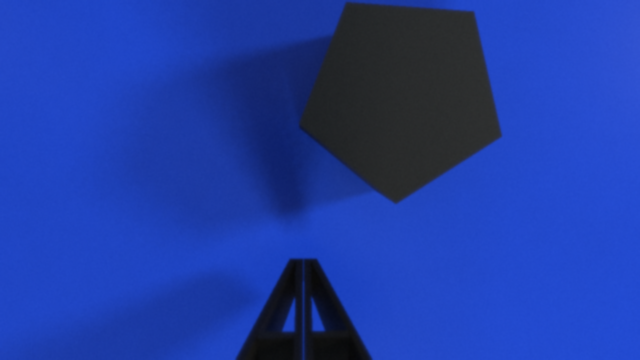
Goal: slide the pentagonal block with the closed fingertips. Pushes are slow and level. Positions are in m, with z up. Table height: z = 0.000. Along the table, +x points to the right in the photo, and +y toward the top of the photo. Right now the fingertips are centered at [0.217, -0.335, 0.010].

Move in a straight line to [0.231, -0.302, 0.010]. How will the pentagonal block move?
It slides along with almost no turn.
